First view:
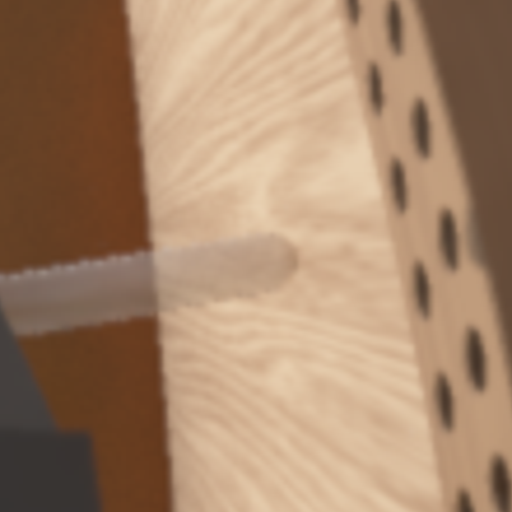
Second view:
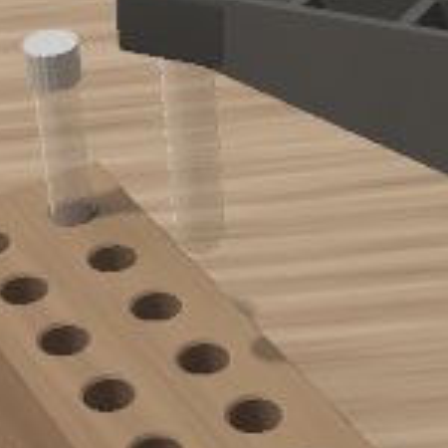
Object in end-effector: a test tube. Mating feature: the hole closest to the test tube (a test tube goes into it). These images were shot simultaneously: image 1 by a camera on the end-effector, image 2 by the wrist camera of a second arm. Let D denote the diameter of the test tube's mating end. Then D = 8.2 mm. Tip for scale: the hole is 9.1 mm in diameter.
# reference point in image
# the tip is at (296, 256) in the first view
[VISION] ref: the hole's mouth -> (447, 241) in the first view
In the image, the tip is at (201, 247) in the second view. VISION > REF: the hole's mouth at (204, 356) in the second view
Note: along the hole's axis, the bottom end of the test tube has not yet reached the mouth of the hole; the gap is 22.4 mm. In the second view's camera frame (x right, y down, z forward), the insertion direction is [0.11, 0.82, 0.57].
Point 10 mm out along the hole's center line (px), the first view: (380, 249)
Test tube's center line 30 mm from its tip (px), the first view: (81, 294)
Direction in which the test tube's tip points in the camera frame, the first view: [0.99, -0.16, -0.04]
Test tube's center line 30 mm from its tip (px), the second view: (189, 97)
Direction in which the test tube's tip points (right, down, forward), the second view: [0.09, 0.78, 0.62]
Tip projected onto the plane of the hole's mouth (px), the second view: (211, 354)
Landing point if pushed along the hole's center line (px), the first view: (449, 238)
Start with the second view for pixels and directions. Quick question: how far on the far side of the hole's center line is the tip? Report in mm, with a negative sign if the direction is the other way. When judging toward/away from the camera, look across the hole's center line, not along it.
0
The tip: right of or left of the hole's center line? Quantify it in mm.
Right, 1 mm
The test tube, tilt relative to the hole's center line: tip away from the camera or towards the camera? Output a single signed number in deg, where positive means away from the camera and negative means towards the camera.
4.0
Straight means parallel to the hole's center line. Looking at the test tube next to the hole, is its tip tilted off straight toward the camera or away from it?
Its tip is tilted off away from the camera.
